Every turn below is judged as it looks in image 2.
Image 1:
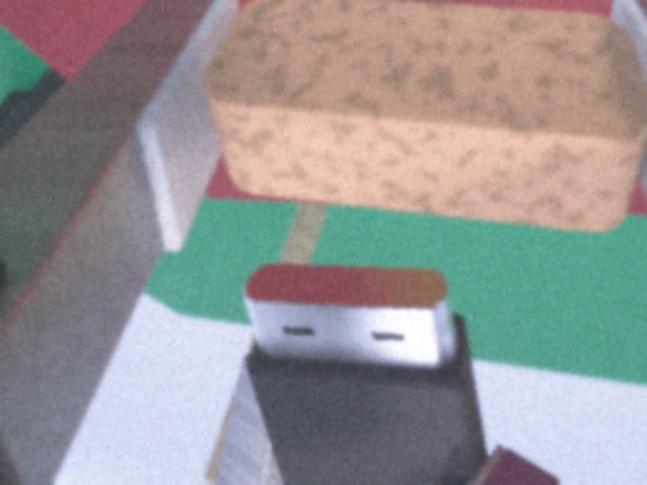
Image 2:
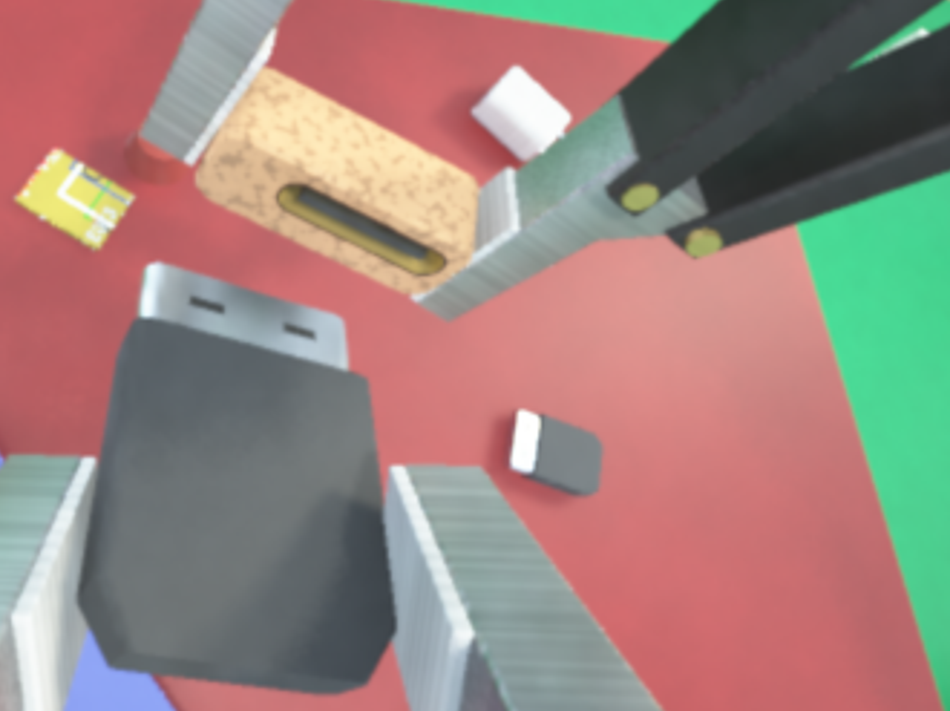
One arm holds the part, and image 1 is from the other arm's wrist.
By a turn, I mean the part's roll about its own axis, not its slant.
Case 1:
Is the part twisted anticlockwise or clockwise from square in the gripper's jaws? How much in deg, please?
Clockwise, 23°
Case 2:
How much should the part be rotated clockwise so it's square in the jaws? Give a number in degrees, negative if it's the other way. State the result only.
-23
